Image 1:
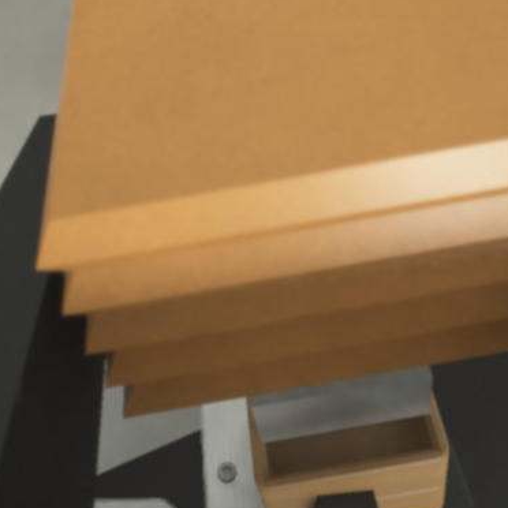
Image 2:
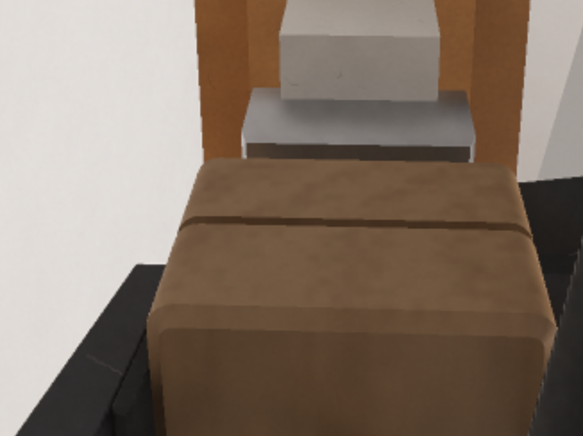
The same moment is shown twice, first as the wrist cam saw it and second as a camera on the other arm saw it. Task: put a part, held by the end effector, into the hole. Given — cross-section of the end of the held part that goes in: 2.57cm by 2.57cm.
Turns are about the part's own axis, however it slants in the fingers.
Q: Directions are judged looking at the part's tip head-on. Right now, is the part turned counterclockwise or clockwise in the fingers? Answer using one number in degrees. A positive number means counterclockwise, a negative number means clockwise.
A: -4
